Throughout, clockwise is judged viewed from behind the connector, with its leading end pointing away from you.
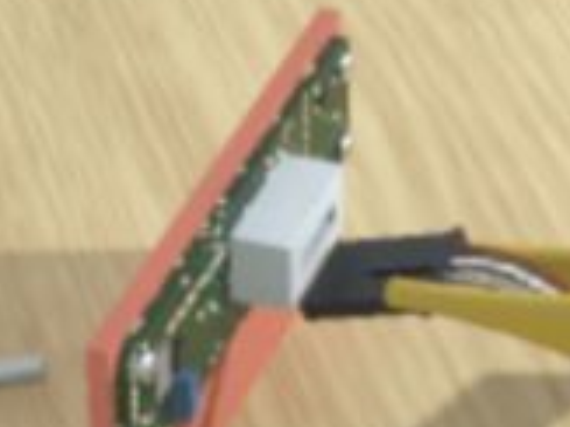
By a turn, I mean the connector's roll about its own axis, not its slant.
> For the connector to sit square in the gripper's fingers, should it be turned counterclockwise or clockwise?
clockwise
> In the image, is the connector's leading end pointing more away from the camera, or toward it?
away
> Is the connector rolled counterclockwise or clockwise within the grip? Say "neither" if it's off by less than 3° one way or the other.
counterclockwise
